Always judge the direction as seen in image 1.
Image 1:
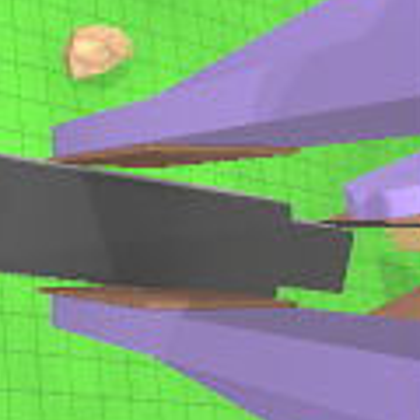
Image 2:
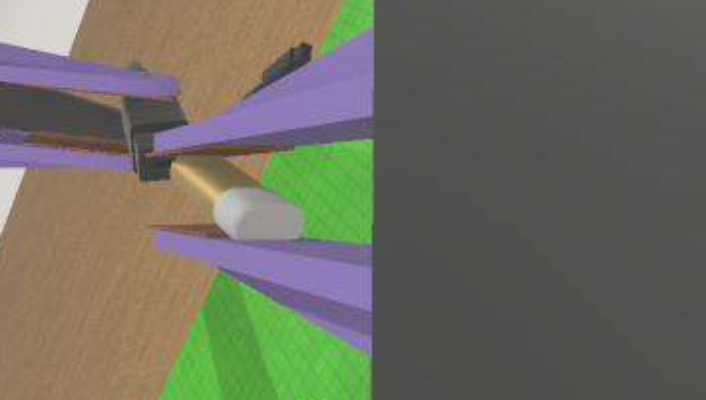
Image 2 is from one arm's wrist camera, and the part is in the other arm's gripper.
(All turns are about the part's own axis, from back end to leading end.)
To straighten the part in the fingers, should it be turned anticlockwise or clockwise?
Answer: Anticlockwise
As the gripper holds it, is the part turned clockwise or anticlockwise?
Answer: Clockwise
